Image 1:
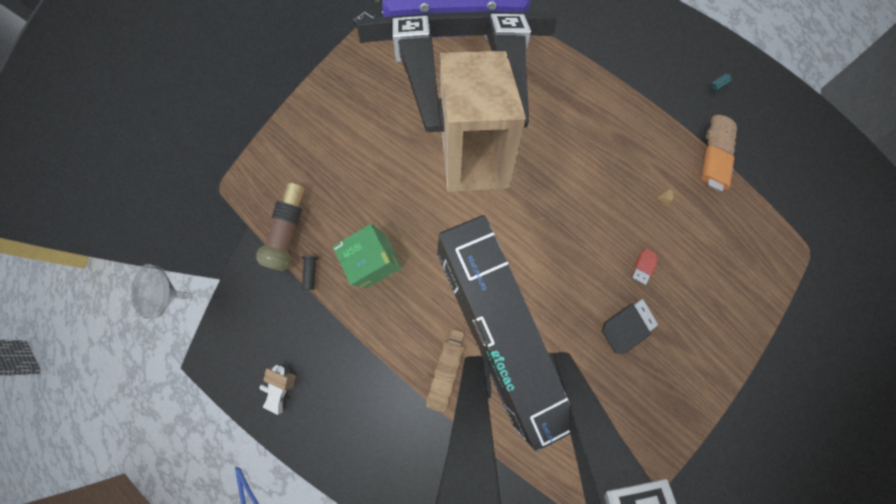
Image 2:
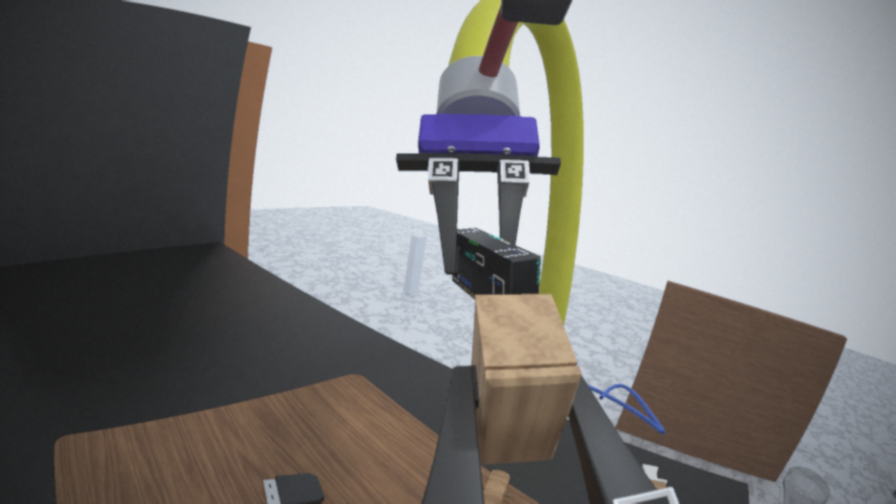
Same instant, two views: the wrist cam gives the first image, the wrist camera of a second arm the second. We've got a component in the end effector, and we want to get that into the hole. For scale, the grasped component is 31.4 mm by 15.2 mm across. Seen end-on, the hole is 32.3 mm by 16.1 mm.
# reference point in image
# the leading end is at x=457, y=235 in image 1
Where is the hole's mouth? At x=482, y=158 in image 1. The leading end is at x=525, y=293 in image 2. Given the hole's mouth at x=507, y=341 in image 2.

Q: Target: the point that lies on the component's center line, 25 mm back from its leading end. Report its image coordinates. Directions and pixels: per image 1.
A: x=488, y=304

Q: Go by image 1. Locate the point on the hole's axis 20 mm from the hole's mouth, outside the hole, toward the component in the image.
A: x=490, y=203

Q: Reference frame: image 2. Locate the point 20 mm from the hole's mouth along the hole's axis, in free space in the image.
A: x=500, y=308

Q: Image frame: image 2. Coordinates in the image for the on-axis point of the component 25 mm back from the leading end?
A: x=499, y=276

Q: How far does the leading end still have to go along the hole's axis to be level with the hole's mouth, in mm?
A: 31.3 mm

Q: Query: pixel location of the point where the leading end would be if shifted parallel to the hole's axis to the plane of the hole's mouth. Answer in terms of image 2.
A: x=540, y=340

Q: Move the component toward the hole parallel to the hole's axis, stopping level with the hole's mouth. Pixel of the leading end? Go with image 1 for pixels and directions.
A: x=449, y=161

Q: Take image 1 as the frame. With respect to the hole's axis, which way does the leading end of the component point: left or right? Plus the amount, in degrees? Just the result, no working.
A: 17.0° left

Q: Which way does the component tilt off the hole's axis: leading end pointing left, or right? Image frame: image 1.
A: left

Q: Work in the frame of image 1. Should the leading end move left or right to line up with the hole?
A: right

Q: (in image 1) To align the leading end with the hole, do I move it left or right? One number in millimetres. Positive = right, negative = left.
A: 12.4

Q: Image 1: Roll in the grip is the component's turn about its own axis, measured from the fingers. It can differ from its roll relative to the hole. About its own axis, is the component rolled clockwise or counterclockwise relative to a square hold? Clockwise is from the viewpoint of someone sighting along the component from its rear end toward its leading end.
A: clockwise

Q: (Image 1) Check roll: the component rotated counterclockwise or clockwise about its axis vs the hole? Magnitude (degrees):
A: 1.0° counterclockwise

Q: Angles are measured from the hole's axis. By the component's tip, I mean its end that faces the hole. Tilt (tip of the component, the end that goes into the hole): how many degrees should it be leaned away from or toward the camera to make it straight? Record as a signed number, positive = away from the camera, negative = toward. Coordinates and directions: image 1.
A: 16.8°

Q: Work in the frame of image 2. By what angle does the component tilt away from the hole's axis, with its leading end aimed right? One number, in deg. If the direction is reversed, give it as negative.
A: 22.5

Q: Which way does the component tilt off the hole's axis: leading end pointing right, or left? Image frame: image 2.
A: right
